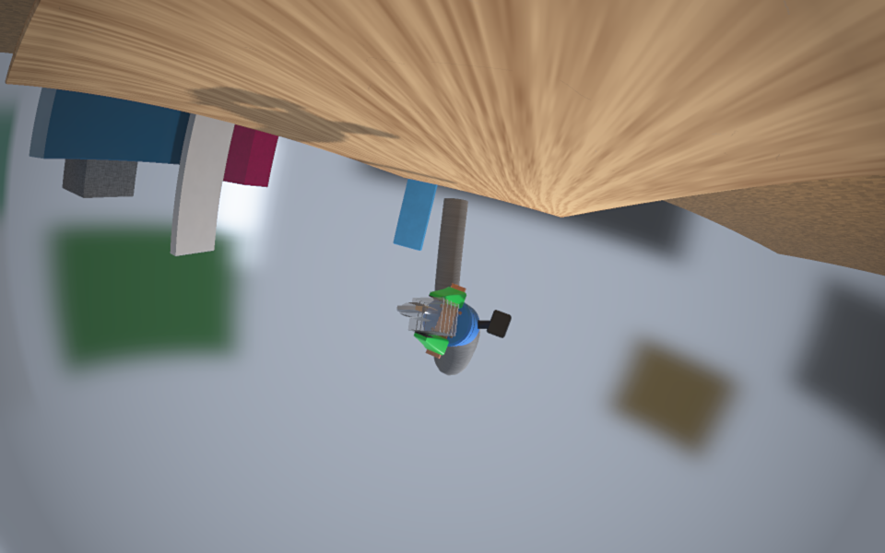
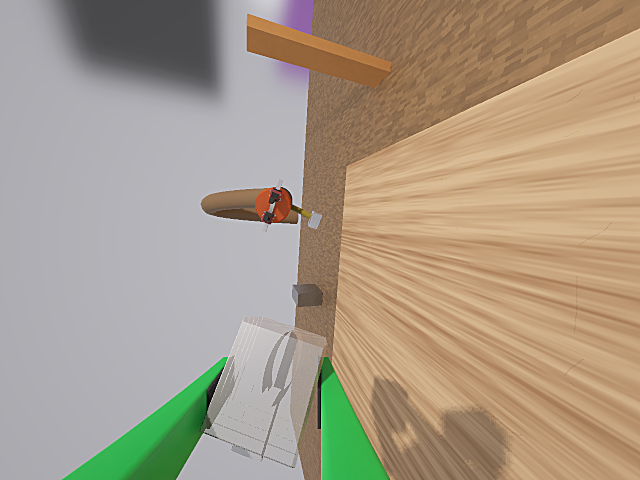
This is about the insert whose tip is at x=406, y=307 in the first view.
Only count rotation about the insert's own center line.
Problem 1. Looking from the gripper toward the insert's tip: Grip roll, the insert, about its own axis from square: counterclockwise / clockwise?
Clockwise
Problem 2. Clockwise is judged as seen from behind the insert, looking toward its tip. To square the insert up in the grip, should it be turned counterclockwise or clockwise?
Counterclockwise
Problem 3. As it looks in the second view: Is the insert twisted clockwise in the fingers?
Yes
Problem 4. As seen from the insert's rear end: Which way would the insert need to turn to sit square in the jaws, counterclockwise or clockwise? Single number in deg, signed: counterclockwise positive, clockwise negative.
17
